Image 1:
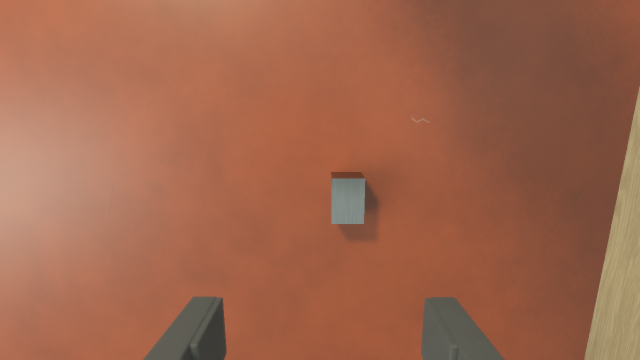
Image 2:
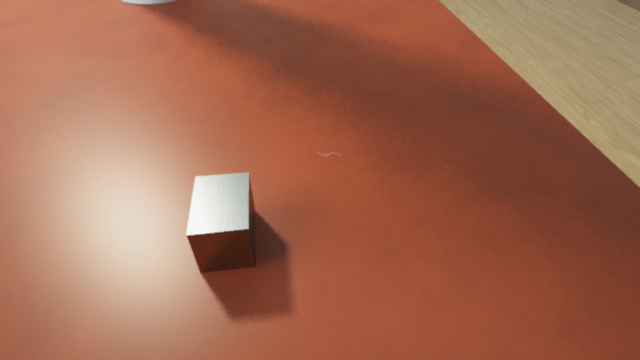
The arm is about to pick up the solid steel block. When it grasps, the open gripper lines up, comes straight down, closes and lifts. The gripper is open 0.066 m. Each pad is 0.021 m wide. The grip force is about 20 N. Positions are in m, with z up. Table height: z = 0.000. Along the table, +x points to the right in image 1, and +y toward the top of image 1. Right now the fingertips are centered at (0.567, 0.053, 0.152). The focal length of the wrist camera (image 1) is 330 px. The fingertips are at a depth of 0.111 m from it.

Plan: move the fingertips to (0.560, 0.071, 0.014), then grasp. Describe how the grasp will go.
A finger hits the solid steel block on the way in.

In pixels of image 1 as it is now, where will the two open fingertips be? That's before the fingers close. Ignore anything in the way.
(268, 183) and (357, 183)
